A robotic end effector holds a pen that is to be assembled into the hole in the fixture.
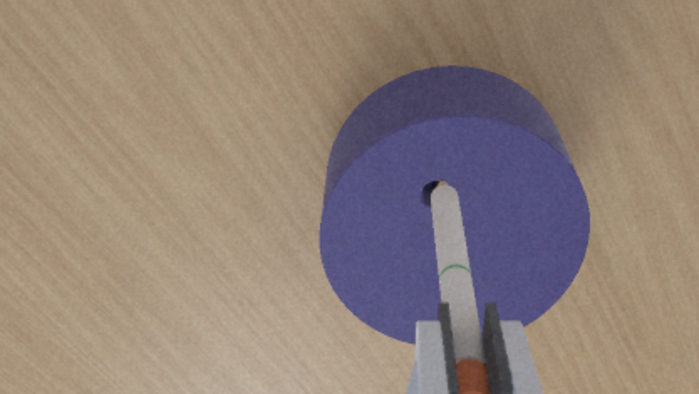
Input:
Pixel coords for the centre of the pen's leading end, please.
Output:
[441, 180]
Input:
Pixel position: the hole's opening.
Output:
[435, 194]
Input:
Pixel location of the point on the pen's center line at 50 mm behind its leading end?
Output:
[455, 281]
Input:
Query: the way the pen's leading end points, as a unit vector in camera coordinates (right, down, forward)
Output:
[0.00, -0.65, 0.76]
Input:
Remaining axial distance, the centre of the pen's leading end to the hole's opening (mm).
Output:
11.8 mm
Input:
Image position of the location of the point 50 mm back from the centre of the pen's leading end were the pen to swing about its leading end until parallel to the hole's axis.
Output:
[456, 281]
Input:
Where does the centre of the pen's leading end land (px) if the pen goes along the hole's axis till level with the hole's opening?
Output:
[439, 161]
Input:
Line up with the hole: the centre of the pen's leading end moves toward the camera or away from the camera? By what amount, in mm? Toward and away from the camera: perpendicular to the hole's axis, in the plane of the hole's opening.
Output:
away, 10.7 mm
